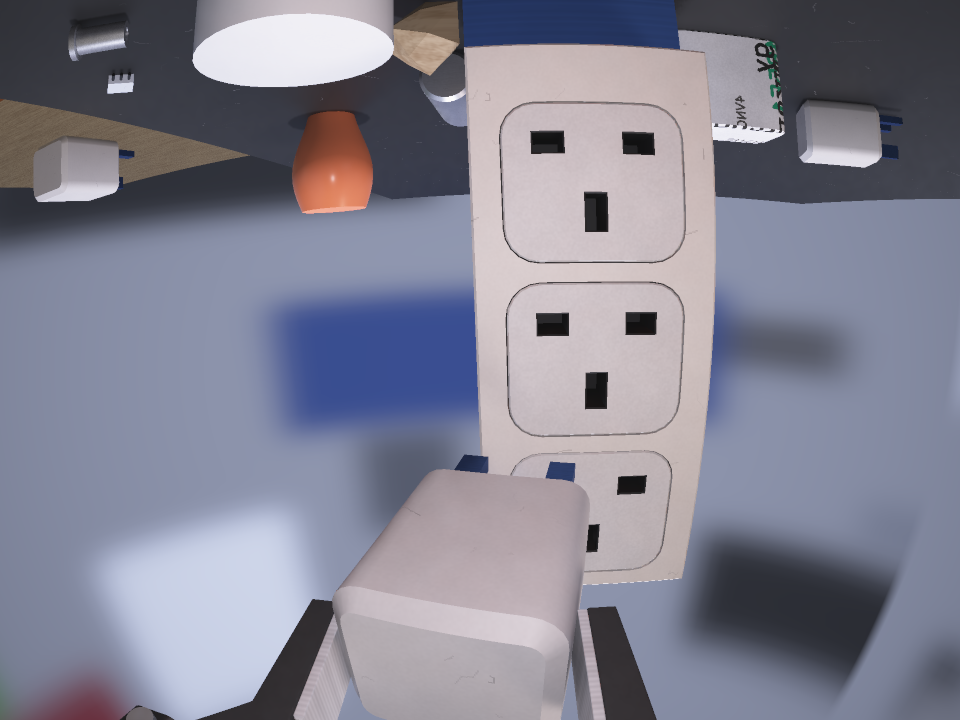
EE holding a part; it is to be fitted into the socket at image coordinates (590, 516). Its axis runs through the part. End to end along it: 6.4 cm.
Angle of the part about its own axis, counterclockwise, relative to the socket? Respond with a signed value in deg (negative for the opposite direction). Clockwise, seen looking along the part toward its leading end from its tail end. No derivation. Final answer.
-1
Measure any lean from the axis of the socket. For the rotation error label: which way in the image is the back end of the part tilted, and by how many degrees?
Left, 10°
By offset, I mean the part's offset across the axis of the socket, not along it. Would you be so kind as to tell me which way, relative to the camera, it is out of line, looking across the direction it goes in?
Toward the camera
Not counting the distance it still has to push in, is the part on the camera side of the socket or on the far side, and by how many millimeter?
On the camera side, 12 mm.
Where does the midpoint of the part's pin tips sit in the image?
(519, 497)
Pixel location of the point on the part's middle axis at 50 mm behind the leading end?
(465, 632)
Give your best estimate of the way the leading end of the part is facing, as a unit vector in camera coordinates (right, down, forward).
[0.26, -0.26, 0.93]
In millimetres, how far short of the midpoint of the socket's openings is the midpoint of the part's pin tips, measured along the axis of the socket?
5 mm
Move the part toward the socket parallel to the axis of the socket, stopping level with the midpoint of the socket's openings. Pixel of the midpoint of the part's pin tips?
(519, 488)
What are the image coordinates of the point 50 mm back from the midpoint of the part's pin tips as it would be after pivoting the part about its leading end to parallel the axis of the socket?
(516, 633)
